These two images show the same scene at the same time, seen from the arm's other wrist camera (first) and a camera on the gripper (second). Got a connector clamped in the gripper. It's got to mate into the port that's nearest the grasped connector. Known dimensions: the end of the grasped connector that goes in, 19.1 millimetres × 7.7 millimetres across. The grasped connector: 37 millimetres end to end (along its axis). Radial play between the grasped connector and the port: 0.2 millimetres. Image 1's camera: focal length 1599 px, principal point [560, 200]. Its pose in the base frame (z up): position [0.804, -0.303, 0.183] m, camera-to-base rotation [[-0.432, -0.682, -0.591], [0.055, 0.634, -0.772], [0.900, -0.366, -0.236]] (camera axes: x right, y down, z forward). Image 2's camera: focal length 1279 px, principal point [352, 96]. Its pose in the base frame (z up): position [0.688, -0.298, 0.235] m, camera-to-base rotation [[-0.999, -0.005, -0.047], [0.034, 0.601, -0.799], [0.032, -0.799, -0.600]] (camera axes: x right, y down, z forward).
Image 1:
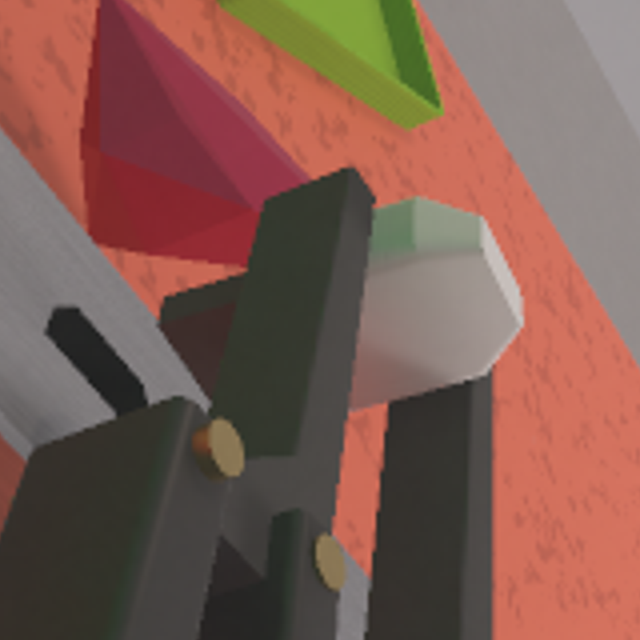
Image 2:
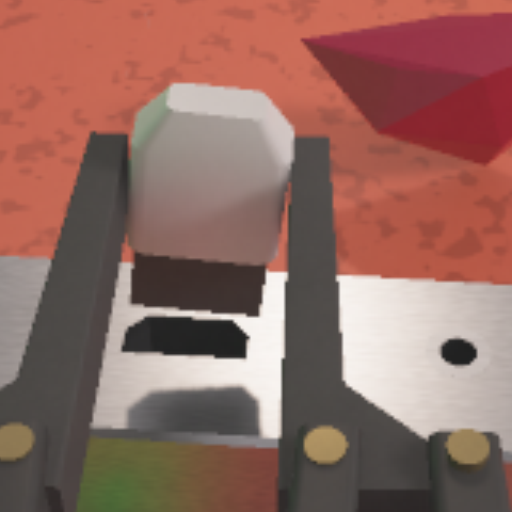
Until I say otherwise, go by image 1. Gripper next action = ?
Swing the connector's rear end 5° up in the image and 4° closer to the camera, pivoting on its leading end. Twist it 3° clockwise, as seen from its rear end. Move the connector 3 mm up in the image and 1 mm farther from the camera. Then guide it straight in.
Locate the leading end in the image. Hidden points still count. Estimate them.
[200, 360]
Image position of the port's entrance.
[103, 368]
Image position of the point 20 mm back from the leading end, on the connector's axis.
[362, 312]
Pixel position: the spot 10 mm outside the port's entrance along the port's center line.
[176, 338]
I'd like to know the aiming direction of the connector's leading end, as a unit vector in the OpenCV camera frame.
[-0.94, 0.28, 0.17]
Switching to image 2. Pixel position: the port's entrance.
[187, 336]
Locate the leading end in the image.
[197, 293]
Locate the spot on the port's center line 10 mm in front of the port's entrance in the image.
[184, 291]
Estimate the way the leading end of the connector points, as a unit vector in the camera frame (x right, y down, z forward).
[-0.15, 0.79, 0.60]
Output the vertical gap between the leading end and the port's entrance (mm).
12
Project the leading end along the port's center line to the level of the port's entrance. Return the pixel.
[200, 348]
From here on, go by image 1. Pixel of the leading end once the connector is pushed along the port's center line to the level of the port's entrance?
[111, 396]
